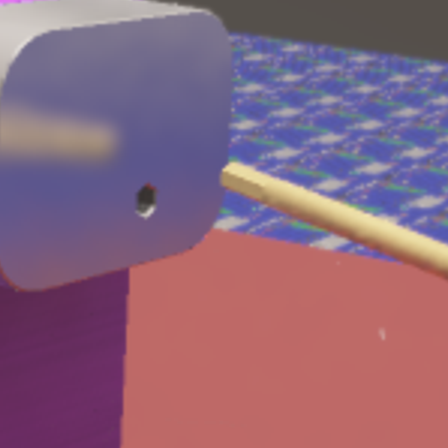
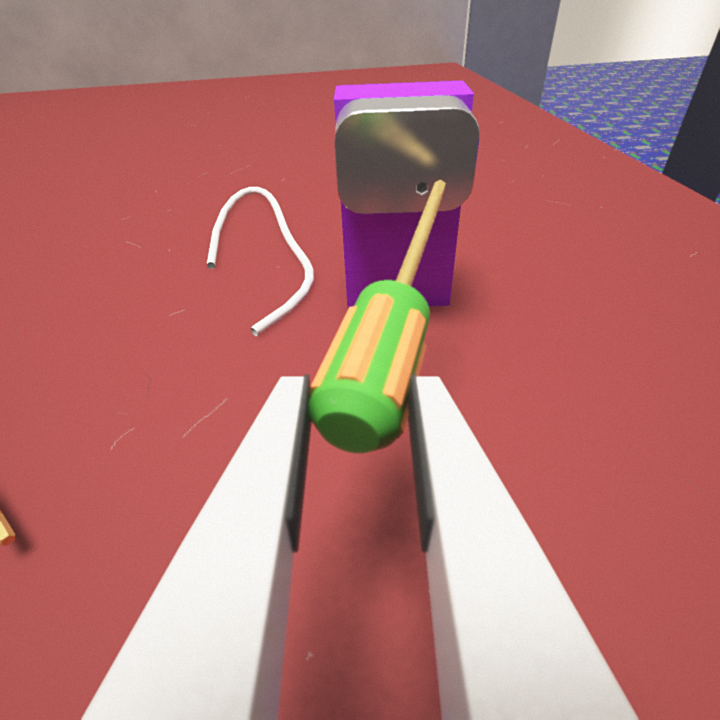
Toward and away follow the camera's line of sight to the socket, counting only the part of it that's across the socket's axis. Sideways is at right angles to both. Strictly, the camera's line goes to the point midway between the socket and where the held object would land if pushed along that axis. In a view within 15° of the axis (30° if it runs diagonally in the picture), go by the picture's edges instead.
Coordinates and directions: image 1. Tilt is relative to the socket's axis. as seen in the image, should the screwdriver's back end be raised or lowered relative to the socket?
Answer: it should be raised.

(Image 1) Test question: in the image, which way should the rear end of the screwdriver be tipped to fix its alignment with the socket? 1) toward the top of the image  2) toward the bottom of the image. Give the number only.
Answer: 1

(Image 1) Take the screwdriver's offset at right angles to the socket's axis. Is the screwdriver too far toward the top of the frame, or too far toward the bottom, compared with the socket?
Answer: Too far toward the top

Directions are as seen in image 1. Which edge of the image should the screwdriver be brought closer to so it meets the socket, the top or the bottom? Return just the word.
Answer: bottom

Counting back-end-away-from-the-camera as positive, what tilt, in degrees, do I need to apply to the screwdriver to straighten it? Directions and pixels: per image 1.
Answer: 15 degrees

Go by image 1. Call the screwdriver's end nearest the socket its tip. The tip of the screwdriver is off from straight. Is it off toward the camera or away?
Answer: away

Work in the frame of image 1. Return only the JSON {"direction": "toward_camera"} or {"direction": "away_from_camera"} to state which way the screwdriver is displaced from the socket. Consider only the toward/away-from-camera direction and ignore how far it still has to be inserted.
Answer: {"direction": "away_from_camera"}
